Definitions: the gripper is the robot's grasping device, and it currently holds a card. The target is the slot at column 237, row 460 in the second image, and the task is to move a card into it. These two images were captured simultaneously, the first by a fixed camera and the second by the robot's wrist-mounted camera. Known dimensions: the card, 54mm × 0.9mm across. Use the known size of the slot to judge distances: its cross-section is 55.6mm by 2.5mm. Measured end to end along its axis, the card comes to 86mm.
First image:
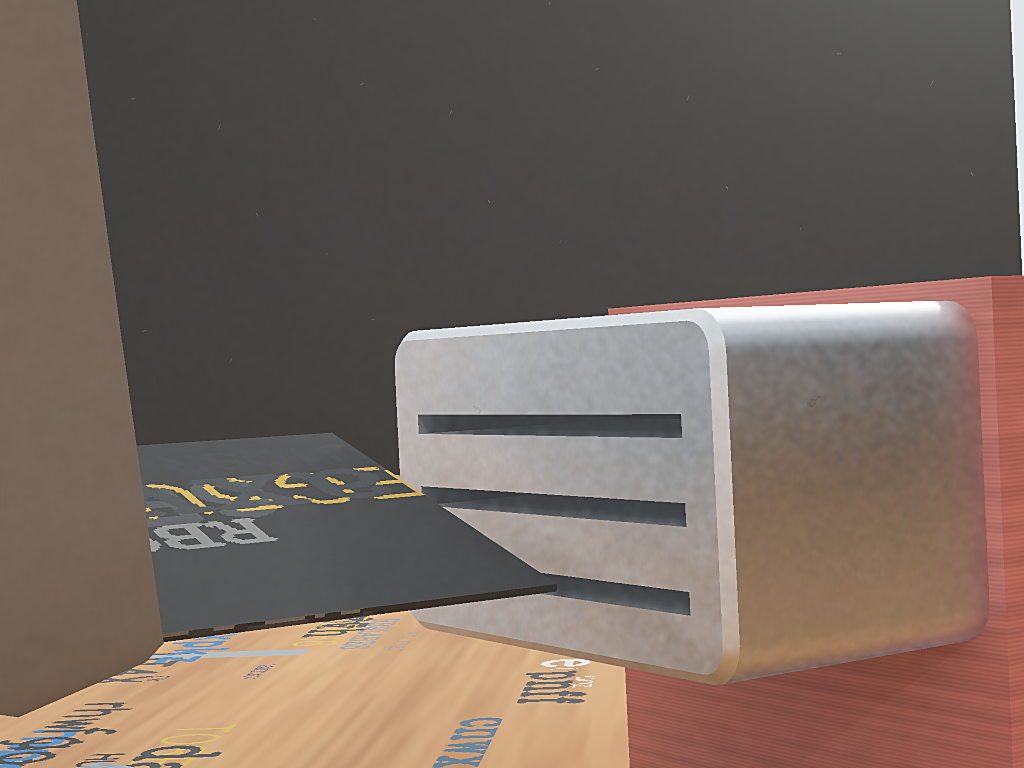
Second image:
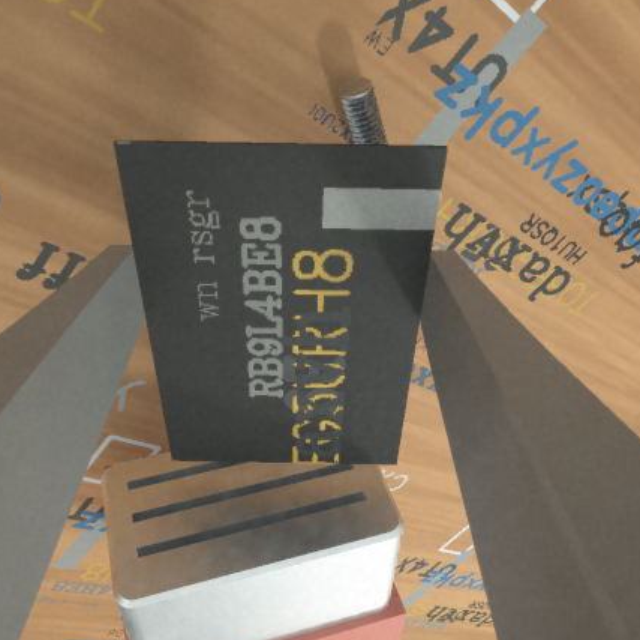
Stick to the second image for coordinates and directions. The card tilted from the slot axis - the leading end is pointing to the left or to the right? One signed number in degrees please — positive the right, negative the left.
0

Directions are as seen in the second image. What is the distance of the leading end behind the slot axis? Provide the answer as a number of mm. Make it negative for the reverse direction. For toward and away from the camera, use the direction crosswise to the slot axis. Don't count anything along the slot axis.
-7.6

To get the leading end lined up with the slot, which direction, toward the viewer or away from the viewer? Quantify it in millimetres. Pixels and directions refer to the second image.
away, 7.6 mm

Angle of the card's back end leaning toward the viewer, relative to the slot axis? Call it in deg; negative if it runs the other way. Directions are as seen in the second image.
0

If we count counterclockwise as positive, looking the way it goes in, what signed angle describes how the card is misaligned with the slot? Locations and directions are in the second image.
-17°

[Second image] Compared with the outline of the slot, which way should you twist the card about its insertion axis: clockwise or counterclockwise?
Twist it counterclockwise.
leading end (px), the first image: (434, 504)
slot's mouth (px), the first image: (543, 583)
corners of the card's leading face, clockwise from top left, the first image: (338, 435), (551, 579), (550, 586), (337, 442)
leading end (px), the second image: (284, 461)
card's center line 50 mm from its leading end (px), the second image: (282, 308)
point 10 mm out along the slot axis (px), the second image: (235, 436)
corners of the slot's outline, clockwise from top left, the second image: (127, 481), (339, 432), (342, 440), (128, 490)
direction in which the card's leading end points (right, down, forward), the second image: [-0.01, 0.73, 0.68]
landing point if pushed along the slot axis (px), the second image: (284, 482)
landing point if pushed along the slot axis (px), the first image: (495, 498)
